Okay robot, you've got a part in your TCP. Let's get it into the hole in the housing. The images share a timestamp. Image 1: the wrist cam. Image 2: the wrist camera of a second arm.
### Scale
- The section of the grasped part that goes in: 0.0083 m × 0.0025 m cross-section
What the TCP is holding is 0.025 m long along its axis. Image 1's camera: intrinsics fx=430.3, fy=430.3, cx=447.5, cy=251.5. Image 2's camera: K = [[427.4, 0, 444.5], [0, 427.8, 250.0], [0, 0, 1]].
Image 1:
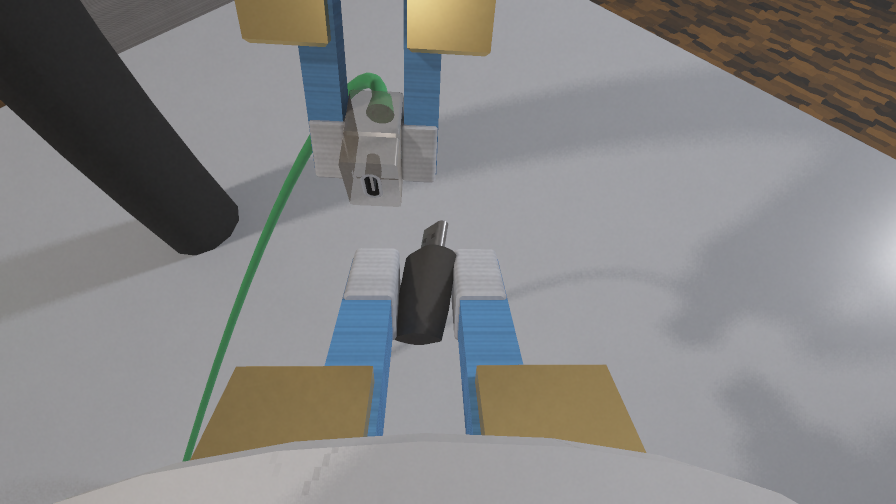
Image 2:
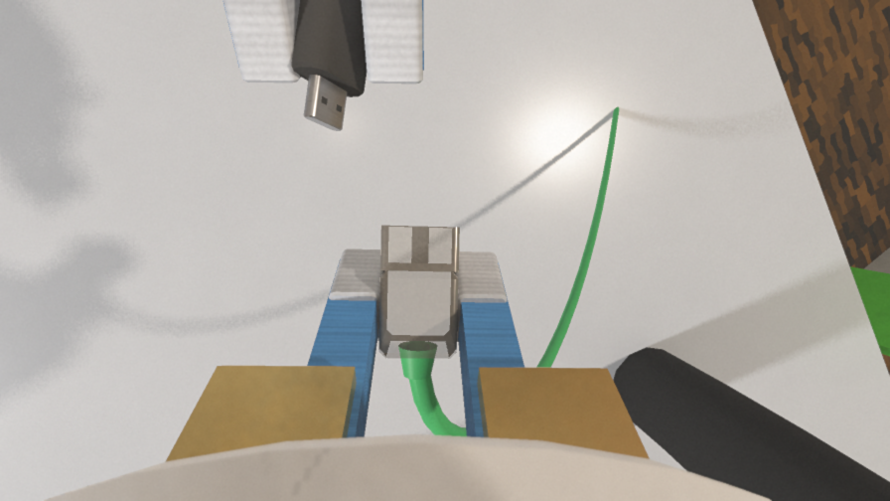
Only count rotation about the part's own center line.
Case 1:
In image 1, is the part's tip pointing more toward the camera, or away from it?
away

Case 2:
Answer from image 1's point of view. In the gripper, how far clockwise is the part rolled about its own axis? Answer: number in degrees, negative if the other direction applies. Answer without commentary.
+29

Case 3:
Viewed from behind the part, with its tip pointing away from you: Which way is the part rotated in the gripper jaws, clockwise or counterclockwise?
clockwise
